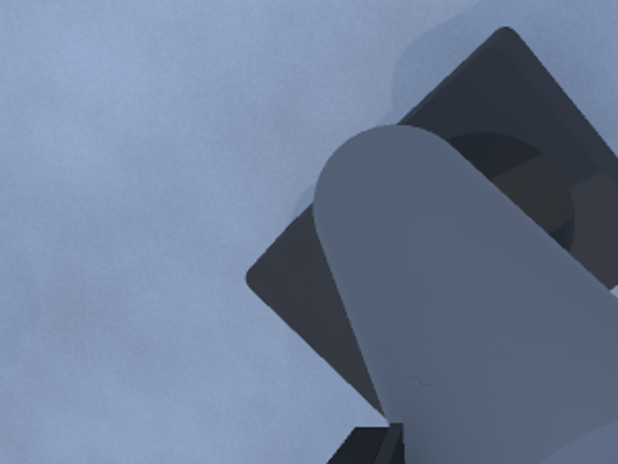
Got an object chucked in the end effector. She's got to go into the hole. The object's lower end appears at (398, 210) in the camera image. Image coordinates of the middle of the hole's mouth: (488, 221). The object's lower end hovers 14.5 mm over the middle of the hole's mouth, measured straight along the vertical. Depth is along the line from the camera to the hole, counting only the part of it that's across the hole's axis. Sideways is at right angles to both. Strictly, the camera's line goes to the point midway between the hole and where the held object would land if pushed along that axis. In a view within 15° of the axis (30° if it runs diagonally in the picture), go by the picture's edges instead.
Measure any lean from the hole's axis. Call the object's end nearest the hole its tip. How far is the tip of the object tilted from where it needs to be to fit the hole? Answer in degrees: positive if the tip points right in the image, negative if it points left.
-16°
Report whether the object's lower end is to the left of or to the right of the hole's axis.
Left
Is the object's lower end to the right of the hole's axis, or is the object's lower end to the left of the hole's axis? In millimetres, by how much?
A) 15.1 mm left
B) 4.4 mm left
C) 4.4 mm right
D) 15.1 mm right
A
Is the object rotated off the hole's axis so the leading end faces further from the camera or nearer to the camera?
Further
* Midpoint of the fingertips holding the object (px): (590, 459)
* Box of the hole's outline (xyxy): [401, 132, 575, 304]
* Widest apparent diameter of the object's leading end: 167 px
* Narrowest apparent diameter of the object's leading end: 165 px
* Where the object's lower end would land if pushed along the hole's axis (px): (411, 189)
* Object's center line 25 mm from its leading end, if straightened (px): (371, 255)
